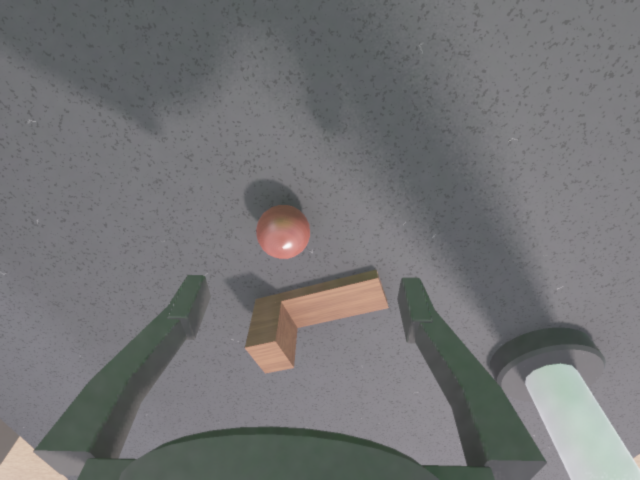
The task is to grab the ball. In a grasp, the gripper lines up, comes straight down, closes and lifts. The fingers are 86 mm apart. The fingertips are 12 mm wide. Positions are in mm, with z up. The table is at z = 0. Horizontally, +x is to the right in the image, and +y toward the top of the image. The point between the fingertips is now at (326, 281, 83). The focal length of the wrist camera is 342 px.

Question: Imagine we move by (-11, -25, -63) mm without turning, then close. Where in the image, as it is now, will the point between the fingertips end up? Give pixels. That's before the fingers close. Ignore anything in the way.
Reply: (293, 244)

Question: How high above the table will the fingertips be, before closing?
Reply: 20 mm

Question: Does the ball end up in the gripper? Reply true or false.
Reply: true
